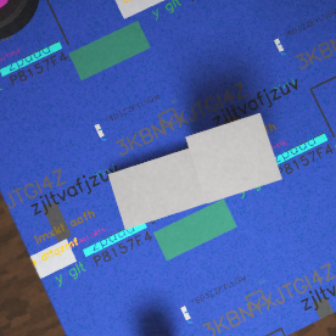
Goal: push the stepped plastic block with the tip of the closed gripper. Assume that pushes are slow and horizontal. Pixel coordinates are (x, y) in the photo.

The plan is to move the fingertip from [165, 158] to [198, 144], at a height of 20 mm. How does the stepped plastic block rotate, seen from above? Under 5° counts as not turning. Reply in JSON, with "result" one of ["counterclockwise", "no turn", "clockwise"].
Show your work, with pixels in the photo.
In the photo, it goes mostly right.
The center of mass is at [218, 167].
The push's line passes above the center of mass.
Pushing right, above the center of mass, turns it clockwise.
Answer: {"result": "clockwise"}
